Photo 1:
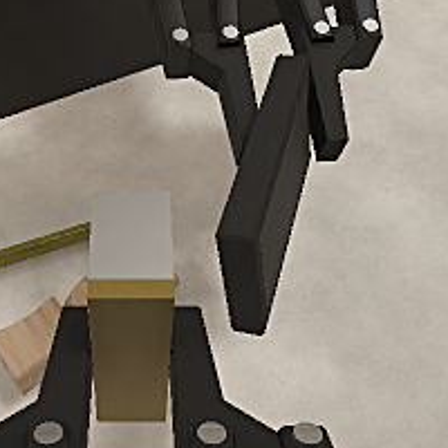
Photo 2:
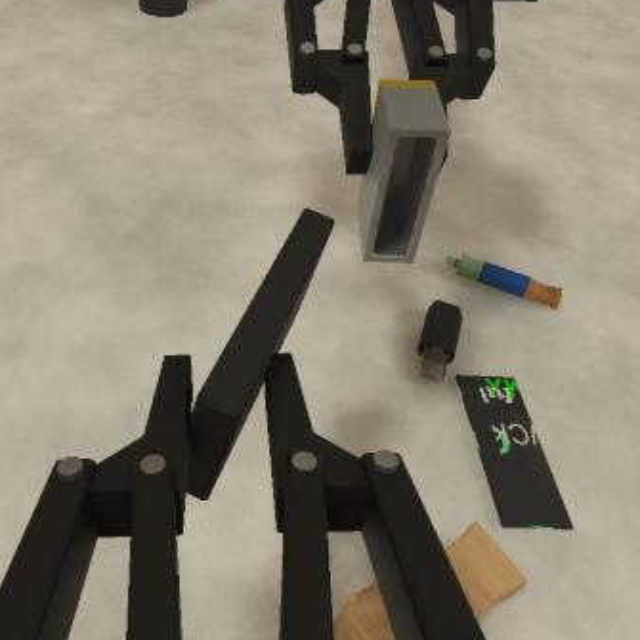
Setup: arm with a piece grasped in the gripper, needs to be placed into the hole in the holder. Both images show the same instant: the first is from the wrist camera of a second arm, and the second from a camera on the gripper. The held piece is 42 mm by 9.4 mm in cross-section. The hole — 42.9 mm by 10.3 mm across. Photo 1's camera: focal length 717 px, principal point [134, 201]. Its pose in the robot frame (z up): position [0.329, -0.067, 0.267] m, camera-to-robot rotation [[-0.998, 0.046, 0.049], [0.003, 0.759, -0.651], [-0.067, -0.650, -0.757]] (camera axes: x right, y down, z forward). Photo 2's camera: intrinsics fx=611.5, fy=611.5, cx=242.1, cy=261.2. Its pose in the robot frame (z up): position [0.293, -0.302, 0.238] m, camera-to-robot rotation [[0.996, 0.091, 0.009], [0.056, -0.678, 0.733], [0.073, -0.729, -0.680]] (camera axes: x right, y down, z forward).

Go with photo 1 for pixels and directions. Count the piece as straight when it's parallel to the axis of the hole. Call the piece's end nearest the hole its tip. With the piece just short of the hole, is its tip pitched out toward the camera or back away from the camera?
Back away from the camera
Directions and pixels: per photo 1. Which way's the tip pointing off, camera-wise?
Away from the camera.
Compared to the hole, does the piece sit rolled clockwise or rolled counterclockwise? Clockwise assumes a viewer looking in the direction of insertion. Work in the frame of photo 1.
Clockwise
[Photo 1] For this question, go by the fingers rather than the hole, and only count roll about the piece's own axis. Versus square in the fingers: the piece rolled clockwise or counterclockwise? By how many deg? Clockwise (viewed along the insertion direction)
Clockwise, 12°
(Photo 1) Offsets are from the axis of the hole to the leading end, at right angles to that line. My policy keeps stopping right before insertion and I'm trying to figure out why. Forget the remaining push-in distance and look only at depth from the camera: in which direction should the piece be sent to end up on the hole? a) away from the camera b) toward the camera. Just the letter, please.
b
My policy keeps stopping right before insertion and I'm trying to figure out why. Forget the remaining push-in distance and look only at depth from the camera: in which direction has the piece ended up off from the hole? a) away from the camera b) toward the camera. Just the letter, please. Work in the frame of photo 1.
a
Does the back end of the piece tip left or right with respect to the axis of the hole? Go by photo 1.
Right
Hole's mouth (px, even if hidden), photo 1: [131, 265]
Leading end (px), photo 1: [240, 290]
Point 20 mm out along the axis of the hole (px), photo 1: [131, 200]
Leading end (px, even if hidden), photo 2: [301, 263]
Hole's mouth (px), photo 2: [402, 202]
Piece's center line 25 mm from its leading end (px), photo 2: [272, 319]
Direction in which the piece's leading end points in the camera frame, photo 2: [0.38, -0.61, 0.70]
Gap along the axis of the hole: 7.0 mm
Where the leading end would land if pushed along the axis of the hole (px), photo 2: [301, 247]
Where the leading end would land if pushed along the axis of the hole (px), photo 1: [243, 313]
